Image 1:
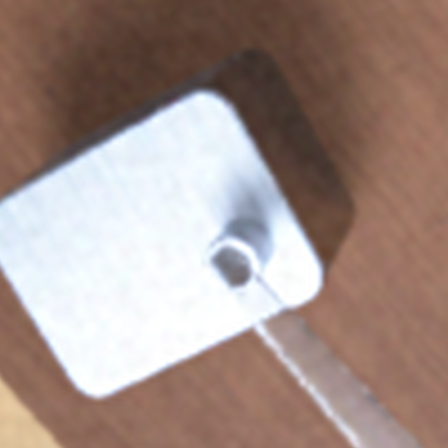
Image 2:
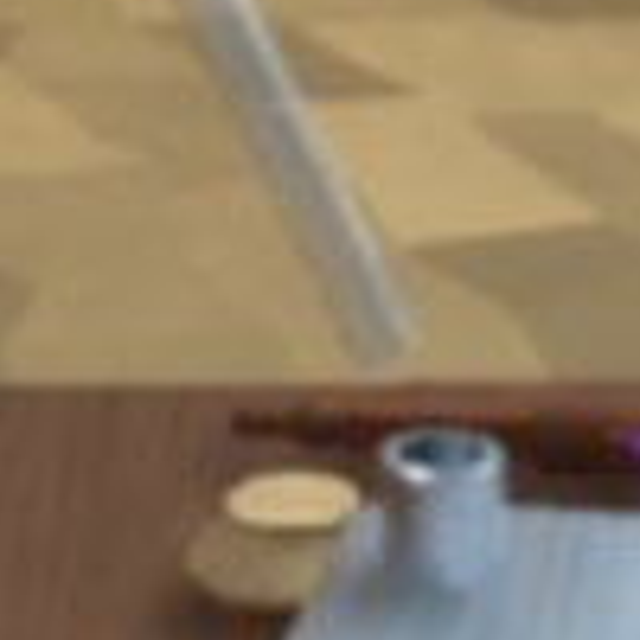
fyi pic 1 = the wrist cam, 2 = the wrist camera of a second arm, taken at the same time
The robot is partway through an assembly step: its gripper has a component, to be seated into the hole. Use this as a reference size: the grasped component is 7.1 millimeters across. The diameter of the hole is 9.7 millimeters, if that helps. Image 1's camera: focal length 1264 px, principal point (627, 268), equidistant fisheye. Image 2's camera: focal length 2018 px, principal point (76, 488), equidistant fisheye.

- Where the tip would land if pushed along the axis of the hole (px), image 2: (388, 467)
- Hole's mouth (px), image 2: (441, 451)
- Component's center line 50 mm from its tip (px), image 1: (304, 353)
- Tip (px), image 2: (387, 358)
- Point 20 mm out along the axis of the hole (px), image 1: (204, 305)
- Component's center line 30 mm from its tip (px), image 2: (259, 96)
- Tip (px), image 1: (220, 257)

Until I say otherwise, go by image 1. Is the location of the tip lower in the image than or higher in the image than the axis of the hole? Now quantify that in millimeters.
Higher, 7.0 mm

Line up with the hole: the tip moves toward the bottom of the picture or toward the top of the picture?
Down
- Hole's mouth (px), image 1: (231, 267)
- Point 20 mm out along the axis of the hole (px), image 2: (441, 270)
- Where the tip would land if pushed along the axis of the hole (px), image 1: (236, 236)

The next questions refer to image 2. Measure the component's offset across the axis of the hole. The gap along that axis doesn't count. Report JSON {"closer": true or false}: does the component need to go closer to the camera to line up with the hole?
{"closer": false}

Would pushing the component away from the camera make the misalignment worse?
No

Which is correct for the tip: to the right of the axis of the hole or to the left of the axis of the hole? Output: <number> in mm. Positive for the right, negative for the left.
-5.6
